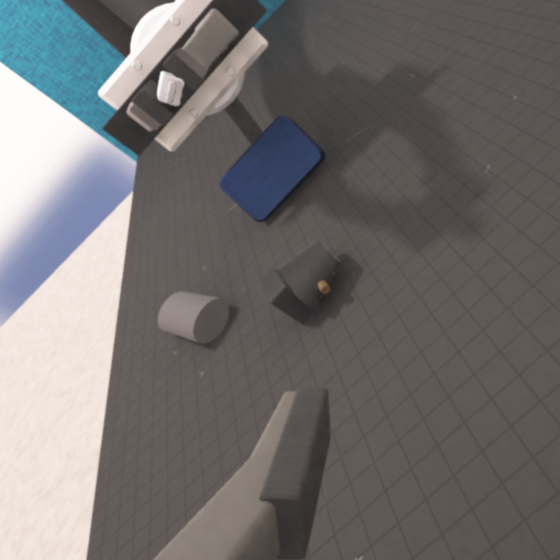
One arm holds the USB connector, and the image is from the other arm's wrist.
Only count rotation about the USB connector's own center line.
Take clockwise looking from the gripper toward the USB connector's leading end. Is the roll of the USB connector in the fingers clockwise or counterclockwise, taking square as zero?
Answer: Clockwise
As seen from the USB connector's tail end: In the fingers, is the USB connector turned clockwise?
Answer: Yes
